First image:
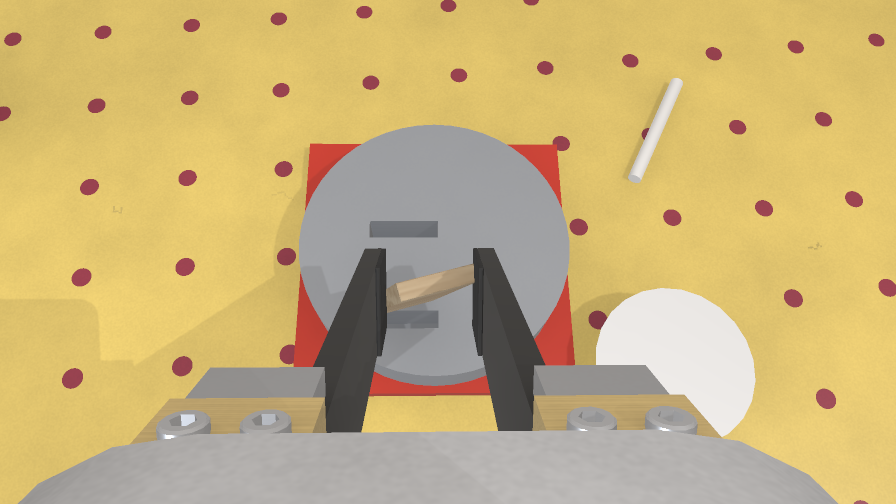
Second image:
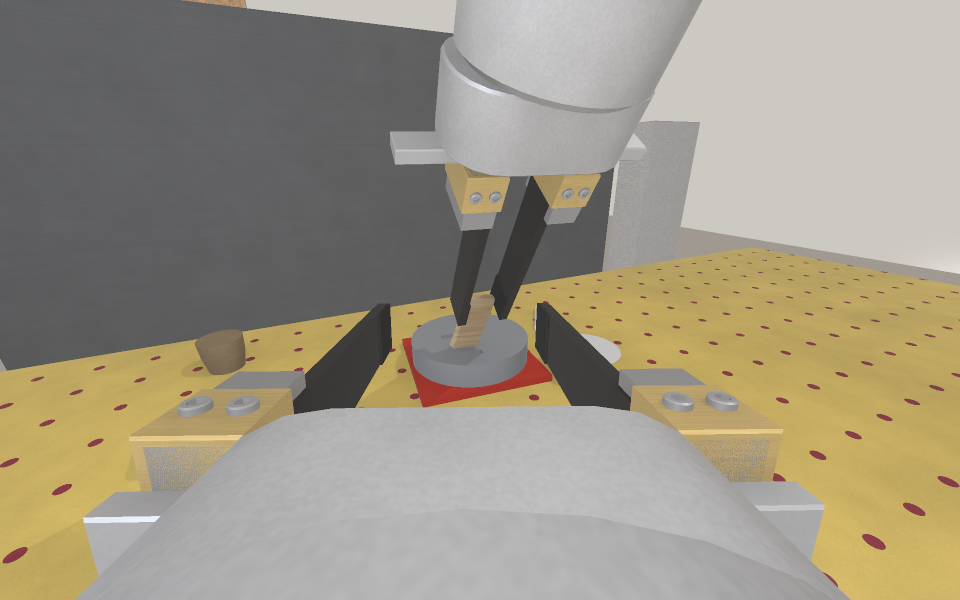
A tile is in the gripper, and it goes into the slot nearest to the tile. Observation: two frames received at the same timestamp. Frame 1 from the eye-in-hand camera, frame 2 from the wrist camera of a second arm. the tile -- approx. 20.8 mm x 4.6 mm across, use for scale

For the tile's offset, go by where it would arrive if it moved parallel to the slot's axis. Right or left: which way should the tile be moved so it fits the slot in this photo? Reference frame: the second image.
right

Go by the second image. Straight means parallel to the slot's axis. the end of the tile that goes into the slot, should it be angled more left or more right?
right

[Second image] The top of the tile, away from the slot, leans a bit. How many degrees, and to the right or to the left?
19° to the right

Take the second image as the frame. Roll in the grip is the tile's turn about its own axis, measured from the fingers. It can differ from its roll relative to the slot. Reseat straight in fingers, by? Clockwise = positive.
+16°

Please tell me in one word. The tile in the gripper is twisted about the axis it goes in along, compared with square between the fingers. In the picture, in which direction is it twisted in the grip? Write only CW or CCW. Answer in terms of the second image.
CCW

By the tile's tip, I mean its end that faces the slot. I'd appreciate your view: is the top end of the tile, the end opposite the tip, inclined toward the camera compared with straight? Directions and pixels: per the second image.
Yes

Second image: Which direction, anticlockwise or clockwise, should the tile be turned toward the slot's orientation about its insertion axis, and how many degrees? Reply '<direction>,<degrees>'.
clockwise,18

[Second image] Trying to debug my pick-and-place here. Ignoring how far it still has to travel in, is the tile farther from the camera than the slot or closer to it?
Farther

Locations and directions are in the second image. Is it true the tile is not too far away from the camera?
No
